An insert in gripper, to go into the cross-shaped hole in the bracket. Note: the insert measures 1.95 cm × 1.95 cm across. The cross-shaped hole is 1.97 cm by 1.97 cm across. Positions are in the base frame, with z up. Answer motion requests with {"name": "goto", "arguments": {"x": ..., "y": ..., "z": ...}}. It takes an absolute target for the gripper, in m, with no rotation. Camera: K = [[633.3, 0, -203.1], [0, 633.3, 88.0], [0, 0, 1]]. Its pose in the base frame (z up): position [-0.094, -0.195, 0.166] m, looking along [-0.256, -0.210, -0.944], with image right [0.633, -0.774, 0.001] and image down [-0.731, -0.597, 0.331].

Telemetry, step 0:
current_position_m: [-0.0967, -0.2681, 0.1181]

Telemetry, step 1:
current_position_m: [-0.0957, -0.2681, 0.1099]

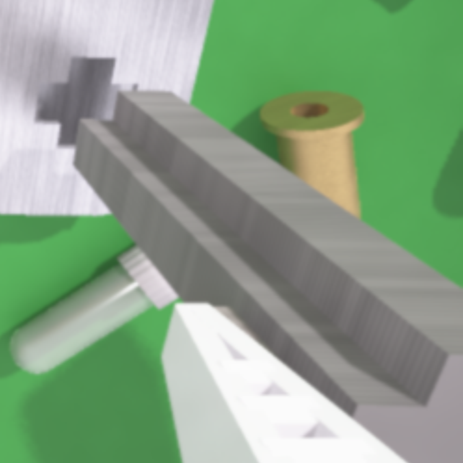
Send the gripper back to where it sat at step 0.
{"name": "goto", "arguments": {"x": -0.0967, "y": -0.2681, "z": 0.1181}}

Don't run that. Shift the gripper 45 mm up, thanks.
{"name": "goto", "arguments": {"x": -0.0957, "y": -0.2681, "z": 0.1549}}
